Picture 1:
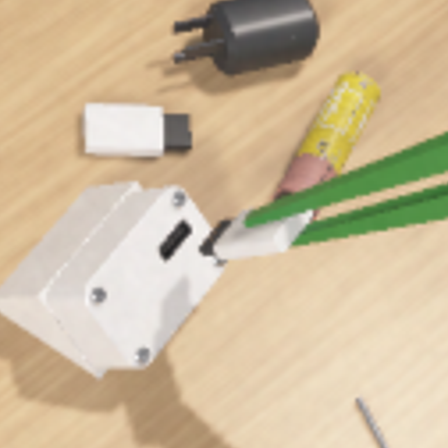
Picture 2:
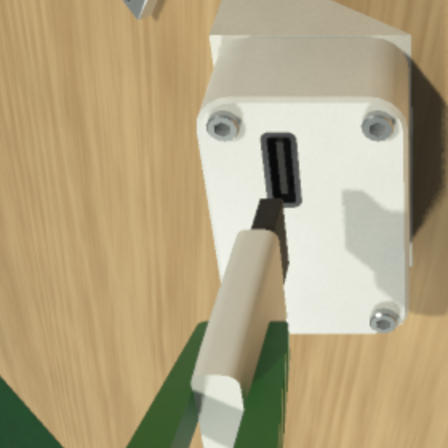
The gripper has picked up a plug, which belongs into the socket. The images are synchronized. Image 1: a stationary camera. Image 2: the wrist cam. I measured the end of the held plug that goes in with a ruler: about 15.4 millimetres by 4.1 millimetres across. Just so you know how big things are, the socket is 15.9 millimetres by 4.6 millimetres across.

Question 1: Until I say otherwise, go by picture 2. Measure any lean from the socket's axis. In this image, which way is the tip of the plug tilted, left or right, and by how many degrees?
Right, 3 degrees

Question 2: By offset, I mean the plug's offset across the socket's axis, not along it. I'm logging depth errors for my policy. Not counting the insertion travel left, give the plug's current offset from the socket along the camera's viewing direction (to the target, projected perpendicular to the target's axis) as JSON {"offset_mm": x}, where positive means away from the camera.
{"offset_mm": -1}

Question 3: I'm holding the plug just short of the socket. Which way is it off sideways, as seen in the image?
Right.
